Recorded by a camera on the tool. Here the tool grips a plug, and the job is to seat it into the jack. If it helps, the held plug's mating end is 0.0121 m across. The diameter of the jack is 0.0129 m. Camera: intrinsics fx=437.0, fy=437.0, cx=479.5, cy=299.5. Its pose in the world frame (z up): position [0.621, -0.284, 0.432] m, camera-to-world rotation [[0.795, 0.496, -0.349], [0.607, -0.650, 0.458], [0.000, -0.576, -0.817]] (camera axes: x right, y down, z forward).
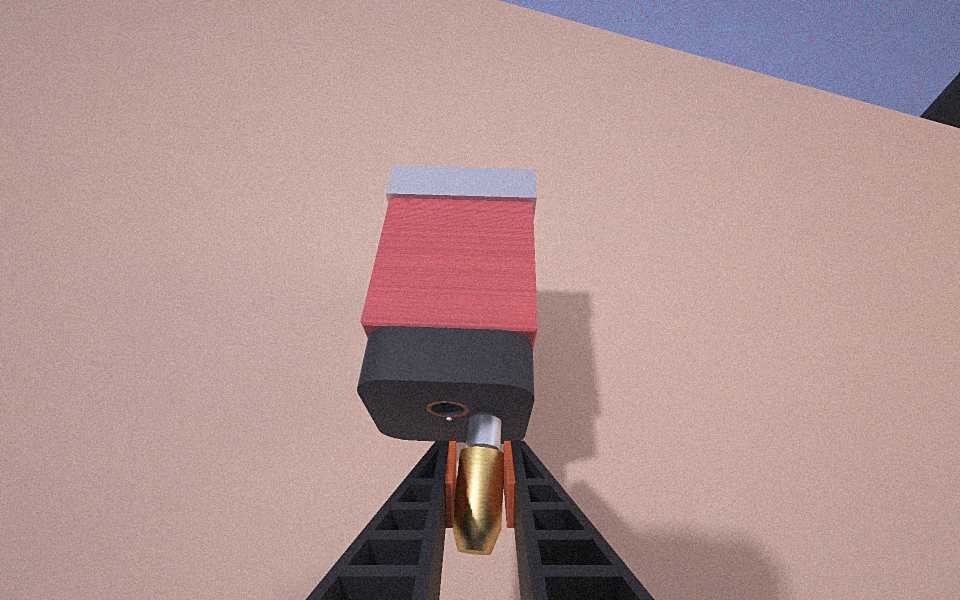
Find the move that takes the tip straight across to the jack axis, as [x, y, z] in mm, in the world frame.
[-11.6, -8.1, 1.3]
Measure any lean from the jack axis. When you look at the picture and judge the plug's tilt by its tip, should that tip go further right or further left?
The tip should go further left.
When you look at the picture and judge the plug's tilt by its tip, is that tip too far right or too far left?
The tip is too far right.
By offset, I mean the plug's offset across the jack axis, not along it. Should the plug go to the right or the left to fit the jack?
It should go to the left.
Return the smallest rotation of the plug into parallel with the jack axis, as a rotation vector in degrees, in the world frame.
[1, 1, 3]
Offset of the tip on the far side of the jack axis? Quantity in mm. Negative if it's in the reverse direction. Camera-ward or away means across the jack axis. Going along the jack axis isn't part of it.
+0.7
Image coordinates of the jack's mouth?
(447, 409)
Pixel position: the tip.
(485, 416)
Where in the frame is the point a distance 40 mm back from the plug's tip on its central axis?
(475, 537)
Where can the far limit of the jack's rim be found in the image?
(447, 415)
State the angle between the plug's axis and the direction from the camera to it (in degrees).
69°
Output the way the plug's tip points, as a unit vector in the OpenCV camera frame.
[0.09, -0.80, 0.59]
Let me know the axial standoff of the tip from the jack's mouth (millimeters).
1.4 mm
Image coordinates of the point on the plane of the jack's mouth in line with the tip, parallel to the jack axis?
(485, 412)
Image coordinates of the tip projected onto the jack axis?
(447, 413)
